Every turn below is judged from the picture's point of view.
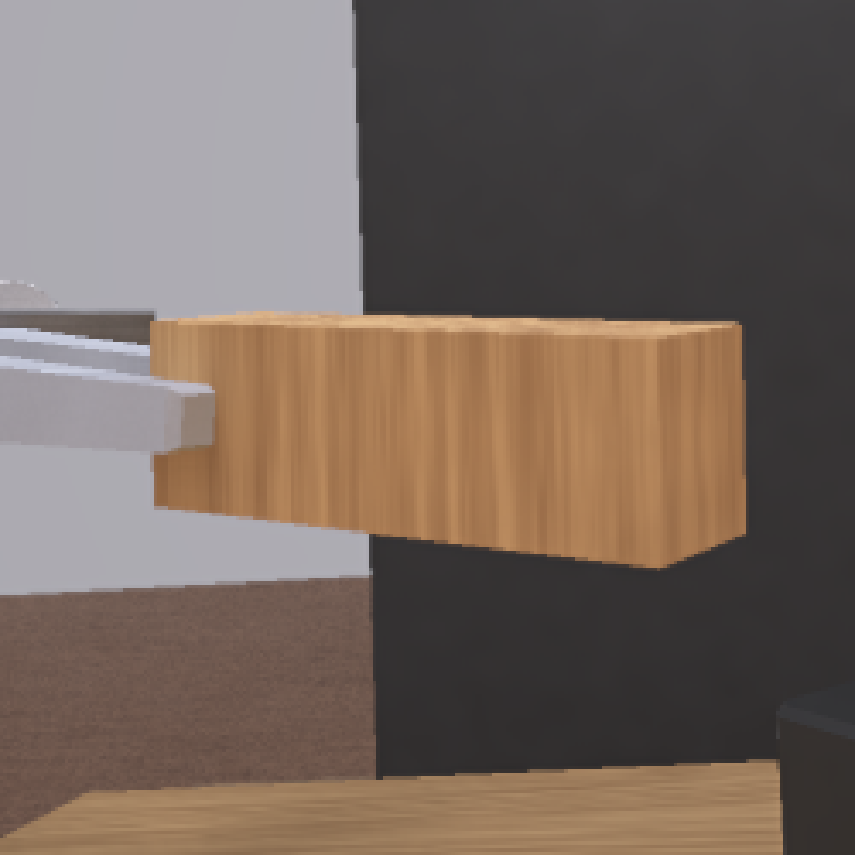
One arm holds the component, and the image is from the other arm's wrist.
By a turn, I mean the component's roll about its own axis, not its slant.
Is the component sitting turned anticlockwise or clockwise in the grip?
anticlockwise
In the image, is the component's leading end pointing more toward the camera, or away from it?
toward
